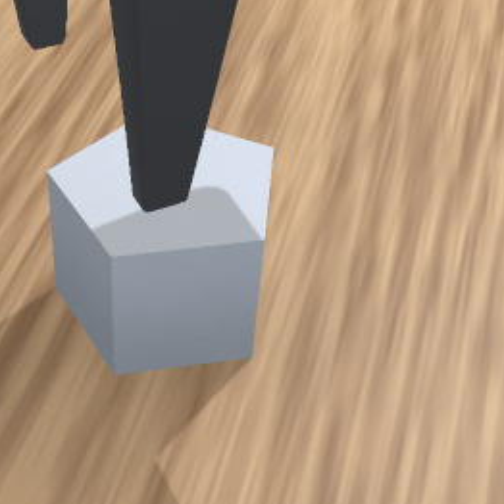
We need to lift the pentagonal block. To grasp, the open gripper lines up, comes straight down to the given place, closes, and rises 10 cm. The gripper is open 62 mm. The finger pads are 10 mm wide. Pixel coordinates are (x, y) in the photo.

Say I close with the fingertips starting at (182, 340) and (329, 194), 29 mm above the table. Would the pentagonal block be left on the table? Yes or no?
Yes
